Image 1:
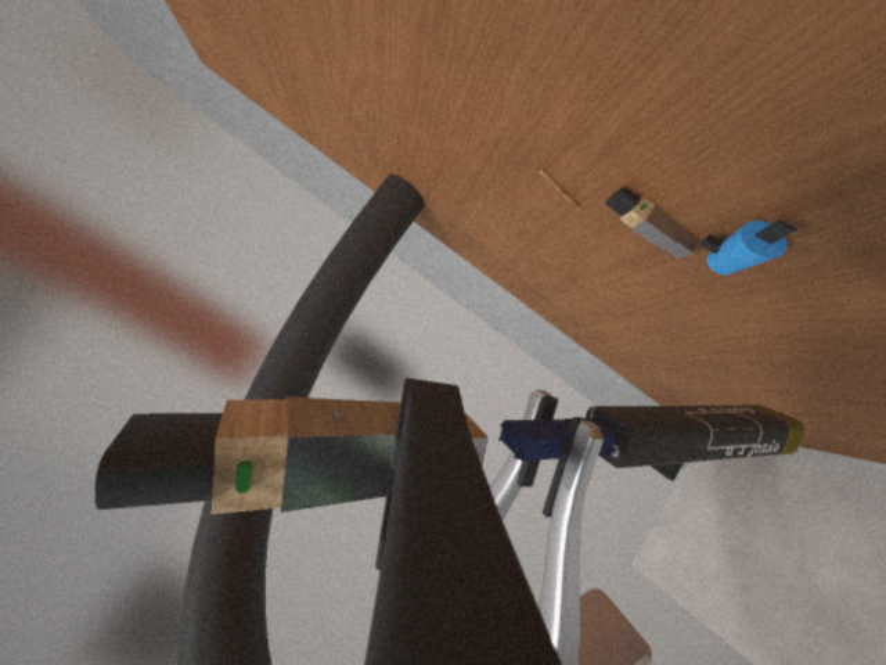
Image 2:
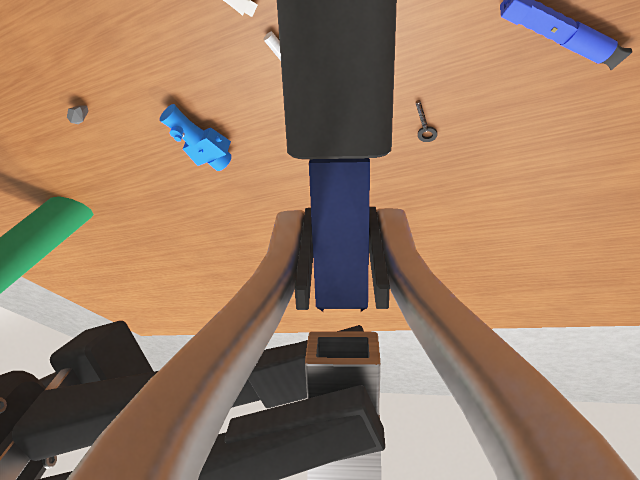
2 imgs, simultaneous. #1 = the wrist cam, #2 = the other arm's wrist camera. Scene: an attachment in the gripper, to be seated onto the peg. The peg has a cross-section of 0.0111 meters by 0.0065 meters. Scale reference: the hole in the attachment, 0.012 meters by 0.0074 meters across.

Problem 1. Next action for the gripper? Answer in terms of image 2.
It's lined up and straight, so push it straight on.
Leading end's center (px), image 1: (469, 441)
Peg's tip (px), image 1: (507, 440)
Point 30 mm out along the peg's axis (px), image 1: (404, 444)
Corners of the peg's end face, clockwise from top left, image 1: (500, 421), (520, 439), (516, 460), (496, 440)
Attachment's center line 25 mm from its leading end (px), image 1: (376, 445)
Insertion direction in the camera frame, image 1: [0.92, 0.08, 0.38]
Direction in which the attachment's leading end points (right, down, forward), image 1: [0.92, 0.08, 0.38]
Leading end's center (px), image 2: (342, 347)
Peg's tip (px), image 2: (342, 304)
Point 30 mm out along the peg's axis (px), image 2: (343, 404)
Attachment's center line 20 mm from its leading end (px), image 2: (343, 410)
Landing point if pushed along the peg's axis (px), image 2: (342, 304)
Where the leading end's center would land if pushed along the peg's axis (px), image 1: (507, 440)

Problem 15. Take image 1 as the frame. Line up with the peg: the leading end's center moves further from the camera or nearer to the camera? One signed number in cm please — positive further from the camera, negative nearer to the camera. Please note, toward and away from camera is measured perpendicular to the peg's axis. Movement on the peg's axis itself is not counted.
0.00
